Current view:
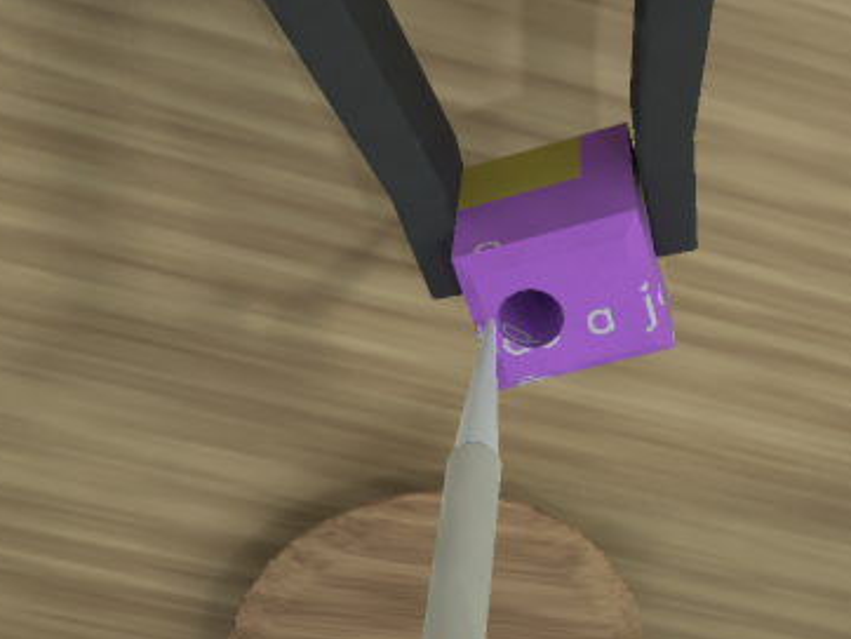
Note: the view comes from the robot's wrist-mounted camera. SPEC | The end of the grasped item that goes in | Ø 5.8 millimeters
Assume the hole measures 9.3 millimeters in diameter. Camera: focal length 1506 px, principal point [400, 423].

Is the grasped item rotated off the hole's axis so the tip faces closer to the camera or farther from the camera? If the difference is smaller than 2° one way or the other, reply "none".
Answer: closer

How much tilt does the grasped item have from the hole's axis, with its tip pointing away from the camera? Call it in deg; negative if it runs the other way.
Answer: -3

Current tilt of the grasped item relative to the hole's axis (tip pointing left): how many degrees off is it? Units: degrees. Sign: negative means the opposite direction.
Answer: -1
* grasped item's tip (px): [491, 322]
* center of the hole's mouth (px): [530, 319]
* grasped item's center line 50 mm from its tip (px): [463, 553]
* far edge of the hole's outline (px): [528, 347]
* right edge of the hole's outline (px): [563, 320]

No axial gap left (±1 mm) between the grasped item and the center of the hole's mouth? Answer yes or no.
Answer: yes
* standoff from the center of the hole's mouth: 0 mm
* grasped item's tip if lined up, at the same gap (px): [530, 319]
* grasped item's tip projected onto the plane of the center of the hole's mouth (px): [491, 321]
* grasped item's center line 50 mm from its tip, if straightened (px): [475, 536]
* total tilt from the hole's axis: 3°
